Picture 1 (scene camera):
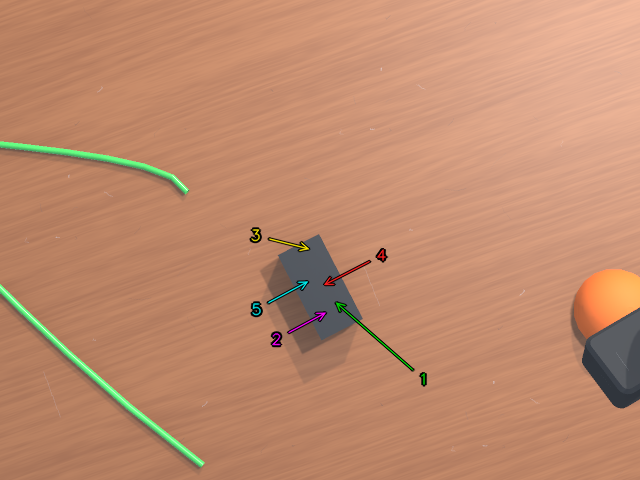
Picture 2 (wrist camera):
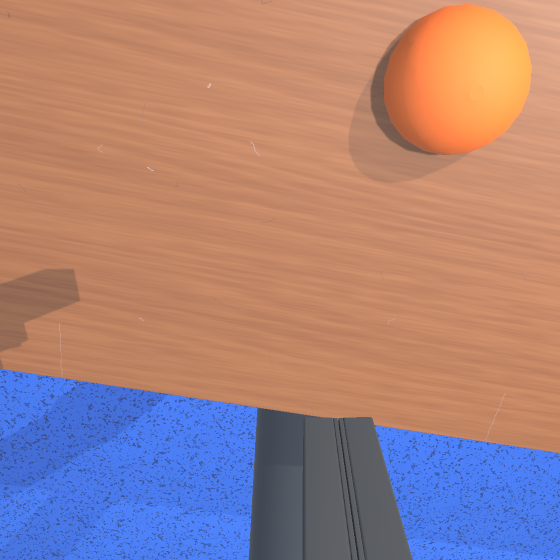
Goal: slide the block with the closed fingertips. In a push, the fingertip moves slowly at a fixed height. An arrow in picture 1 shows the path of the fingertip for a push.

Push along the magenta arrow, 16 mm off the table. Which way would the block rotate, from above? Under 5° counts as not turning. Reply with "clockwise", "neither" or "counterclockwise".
counterclockwise
